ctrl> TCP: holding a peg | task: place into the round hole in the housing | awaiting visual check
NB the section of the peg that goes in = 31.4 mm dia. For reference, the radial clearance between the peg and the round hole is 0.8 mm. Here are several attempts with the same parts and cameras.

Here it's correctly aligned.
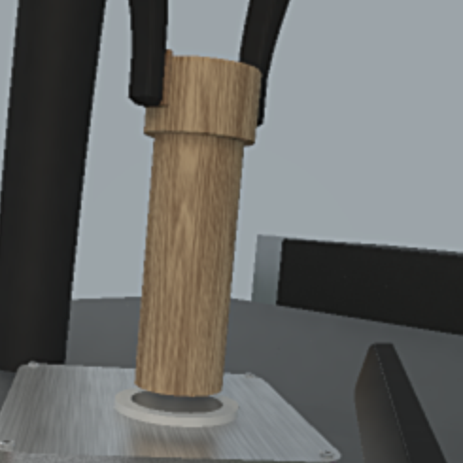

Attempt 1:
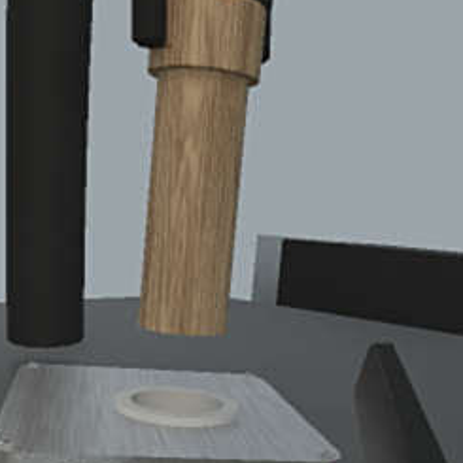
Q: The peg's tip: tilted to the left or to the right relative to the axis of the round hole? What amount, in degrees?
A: 0°
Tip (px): (182, 327)

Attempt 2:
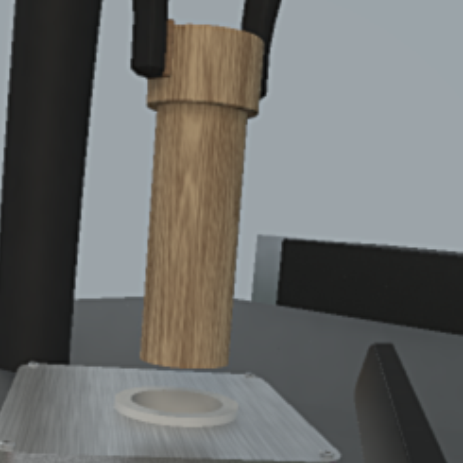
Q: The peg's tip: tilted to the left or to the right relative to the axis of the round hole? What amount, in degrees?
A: Right, 1°
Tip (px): (184, 360)

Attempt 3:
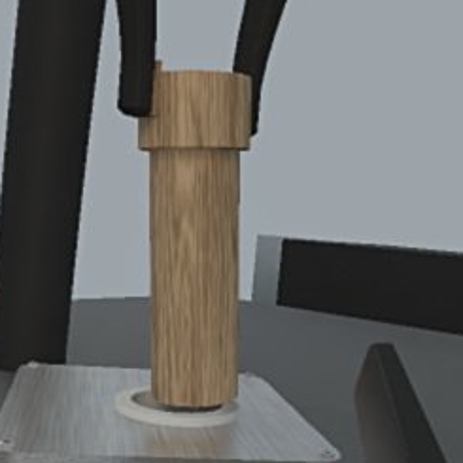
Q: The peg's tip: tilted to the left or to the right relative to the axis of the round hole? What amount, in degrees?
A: Right, 5°
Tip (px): (194, 393)

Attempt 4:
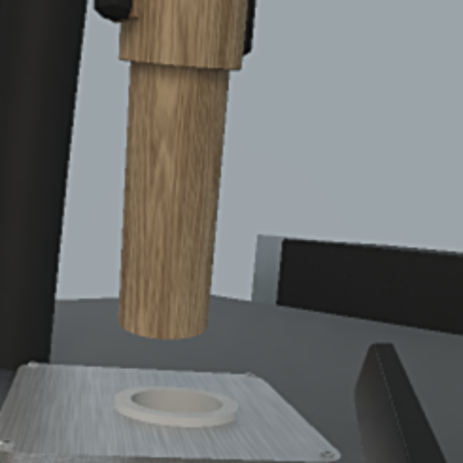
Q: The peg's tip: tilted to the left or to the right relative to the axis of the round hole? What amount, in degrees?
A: Right, 1°
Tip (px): (163, 322)

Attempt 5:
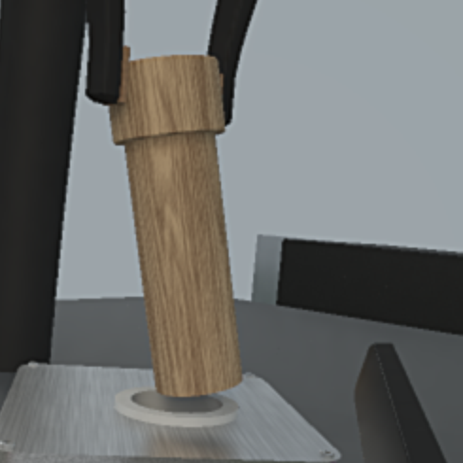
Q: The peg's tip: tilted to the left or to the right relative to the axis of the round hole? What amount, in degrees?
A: Right, 12°
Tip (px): (199, 383)
